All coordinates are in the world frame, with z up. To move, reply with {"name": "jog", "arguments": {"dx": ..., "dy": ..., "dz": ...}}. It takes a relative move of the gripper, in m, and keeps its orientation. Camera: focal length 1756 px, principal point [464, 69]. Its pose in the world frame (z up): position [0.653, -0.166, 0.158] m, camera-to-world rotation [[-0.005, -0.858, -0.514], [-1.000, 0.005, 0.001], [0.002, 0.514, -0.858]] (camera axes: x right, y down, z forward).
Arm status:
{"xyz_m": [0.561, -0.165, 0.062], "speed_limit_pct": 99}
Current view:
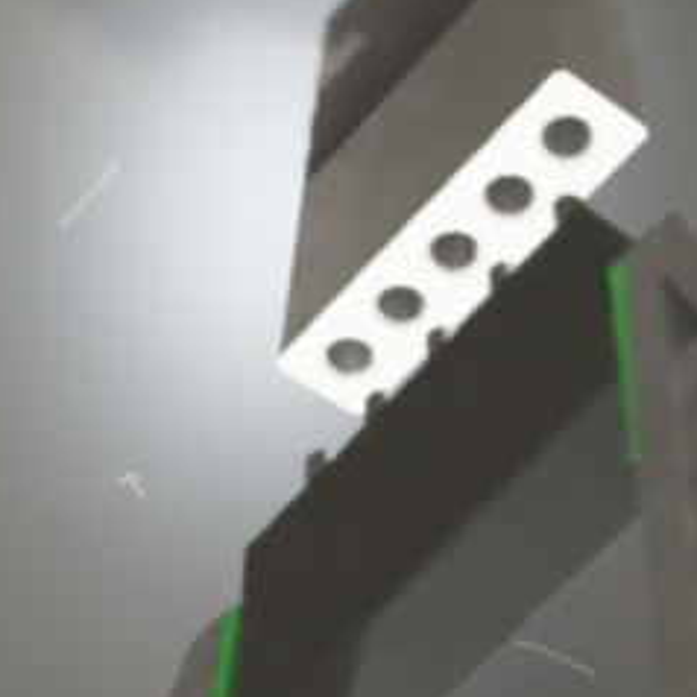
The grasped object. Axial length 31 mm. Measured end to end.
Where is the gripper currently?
[0.561, -0.165, 0.062]

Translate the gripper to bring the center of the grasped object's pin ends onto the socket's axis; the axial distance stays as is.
{"name": "jog", "arguments": {"dx": -0.003, "dy": -0.001, "dz": 0.000}}

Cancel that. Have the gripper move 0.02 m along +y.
{"name": "jog", "arguments": {"dx": 0.000, "dy": 0.020, "dz": 0.000}}

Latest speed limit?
99%
